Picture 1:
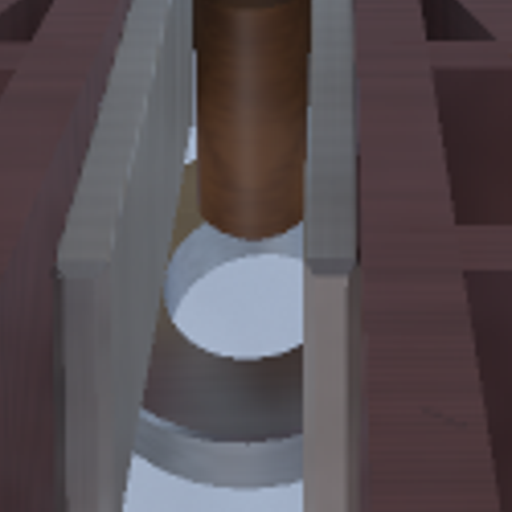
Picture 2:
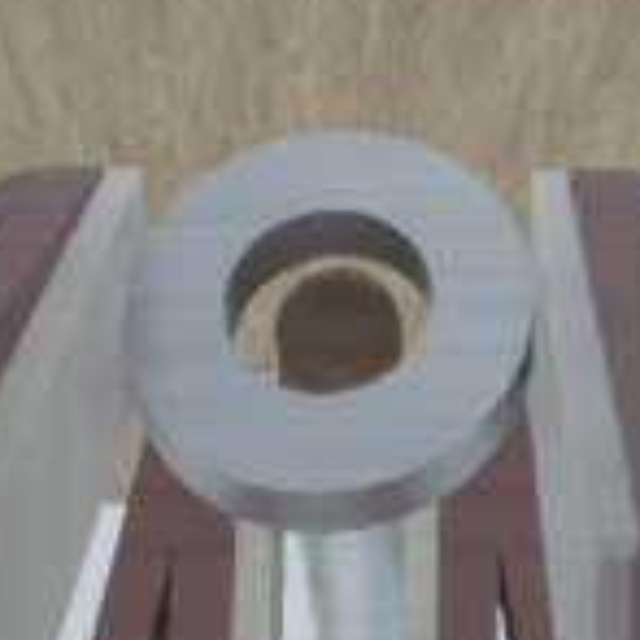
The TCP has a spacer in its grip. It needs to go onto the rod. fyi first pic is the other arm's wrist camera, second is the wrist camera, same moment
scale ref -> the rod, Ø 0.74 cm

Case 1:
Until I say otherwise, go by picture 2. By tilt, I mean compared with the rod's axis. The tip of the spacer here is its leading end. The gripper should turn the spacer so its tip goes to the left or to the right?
So the tip goes to the left.

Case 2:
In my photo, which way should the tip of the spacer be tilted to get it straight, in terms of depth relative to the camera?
Away from the camera

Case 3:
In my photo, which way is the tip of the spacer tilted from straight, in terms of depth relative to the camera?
Toward the camera

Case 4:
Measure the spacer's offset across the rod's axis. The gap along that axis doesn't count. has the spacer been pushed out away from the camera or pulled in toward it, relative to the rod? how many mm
pulled in toward the camera, 2.4 mm

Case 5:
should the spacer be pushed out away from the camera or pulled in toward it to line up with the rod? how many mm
pushed out away from the camera, 2.4 mm
